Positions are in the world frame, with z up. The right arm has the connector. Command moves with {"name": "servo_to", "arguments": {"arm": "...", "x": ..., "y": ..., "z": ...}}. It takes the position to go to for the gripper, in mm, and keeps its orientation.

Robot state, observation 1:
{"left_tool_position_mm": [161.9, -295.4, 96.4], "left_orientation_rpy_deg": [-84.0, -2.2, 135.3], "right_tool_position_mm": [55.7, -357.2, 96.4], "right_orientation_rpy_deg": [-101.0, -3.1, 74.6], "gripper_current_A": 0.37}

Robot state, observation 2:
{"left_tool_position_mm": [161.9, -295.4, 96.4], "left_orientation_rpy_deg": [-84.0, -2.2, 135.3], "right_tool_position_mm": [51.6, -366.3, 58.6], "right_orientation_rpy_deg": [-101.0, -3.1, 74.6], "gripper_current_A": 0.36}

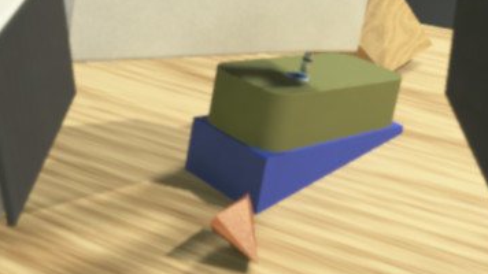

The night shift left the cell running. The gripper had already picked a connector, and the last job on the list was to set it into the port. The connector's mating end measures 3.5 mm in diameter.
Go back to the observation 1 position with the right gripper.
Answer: {"name": "servo_to", "arguments": {"arm": "right", "x": 55.7, "y": -357.2, "z": 96.4}}

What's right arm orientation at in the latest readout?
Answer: [-101.0, -3.1, 74.6]
